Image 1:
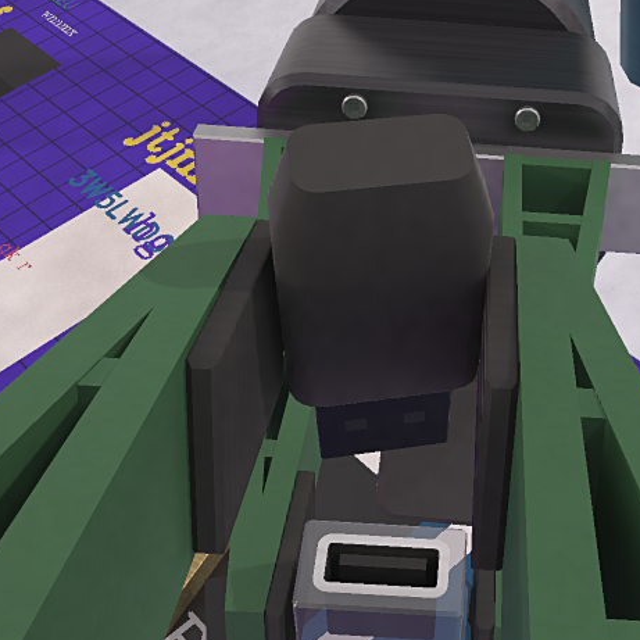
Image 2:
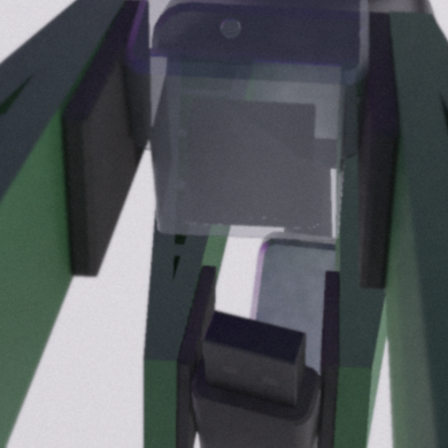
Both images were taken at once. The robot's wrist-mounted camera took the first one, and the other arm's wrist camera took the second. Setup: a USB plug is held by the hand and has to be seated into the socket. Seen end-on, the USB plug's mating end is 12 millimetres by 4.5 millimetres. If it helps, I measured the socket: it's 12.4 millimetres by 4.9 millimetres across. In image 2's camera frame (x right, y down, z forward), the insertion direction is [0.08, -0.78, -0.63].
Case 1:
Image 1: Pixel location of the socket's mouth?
(382, 565)
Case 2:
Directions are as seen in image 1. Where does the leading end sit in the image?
(382, 431)
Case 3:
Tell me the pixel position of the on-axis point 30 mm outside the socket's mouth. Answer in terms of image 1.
(380, 397)
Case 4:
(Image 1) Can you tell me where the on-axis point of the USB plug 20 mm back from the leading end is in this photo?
(381, 306)
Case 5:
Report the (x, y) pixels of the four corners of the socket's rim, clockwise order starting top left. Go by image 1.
(328, 542), (439, 549), (436, 588), (322, 581)
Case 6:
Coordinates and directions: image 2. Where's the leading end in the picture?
(254, 336)
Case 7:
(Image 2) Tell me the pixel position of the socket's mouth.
(252, 199)
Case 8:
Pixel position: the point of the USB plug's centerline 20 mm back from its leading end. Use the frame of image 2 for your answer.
(257, 409)
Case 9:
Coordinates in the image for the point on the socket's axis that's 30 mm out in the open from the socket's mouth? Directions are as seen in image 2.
(253, 360)
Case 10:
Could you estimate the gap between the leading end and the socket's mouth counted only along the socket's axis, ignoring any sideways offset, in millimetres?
24.6 mm
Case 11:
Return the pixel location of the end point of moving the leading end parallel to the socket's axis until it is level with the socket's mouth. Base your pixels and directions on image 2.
(253, 200)
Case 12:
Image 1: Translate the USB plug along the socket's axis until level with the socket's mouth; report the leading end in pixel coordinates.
(383, 564)
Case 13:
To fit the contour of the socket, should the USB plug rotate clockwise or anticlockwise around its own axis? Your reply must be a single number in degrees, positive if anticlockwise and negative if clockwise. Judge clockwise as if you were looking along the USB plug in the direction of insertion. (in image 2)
-13
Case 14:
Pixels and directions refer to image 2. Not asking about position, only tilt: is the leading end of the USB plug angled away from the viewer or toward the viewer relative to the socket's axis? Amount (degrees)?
Toward, 6°
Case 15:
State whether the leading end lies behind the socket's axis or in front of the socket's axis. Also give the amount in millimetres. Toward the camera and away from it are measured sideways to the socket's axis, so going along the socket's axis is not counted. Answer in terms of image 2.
In front, 0.1 mm
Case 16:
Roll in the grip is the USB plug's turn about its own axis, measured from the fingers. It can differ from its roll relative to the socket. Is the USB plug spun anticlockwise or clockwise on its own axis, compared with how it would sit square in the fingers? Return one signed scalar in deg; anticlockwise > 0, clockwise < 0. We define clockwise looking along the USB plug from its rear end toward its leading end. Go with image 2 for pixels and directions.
13
